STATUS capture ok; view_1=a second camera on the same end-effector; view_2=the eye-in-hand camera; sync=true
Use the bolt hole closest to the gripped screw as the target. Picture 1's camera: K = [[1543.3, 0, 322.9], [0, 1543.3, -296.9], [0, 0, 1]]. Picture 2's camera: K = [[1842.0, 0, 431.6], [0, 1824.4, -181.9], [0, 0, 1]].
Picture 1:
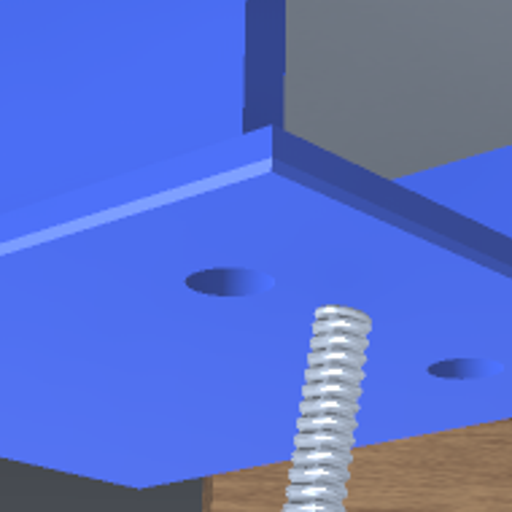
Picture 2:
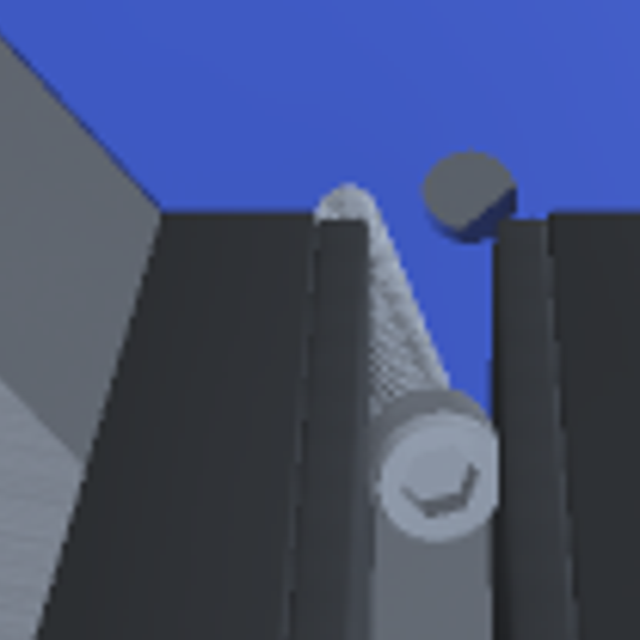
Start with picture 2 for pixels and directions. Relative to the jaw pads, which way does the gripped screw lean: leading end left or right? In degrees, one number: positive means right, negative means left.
-10
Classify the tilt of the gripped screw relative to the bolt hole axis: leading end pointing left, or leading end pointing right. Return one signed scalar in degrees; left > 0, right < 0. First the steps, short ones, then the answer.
Leading end at [346, 215]
20 mm back along its center line: [415, 413]
If it were straight, that would be at [320, 410]
The difference has a component of 95.6 px right
At about 28.11 px/mm, that's 95.6 / 28.11 = 3.4 mm
Its rear end leans asin(3.4 / 20) = 10° that way, so its leading end points left
Answer: +10
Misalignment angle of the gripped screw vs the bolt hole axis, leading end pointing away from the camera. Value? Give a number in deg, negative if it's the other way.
0
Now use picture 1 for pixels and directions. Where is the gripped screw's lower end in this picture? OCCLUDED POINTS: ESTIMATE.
[343, 314]
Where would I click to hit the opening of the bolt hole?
[230, 282]
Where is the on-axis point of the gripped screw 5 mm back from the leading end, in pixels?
[327, 419]
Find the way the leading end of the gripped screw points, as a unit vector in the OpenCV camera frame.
[0.16, -0.77, 0.62]
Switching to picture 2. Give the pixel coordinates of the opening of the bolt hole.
[469, 197]
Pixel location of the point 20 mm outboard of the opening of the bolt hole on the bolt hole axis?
[480, 382]
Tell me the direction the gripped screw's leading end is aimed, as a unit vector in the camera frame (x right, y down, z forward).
[-0.17, -0.15, 0.97]
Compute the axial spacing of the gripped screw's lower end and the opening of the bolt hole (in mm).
1.6 mm
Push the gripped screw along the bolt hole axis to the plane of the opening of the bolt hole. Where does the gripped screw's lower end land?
[347, 203]
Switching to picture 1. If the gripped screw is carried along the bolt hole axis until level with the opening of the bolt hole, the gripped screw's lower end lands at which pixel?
[343, 281]
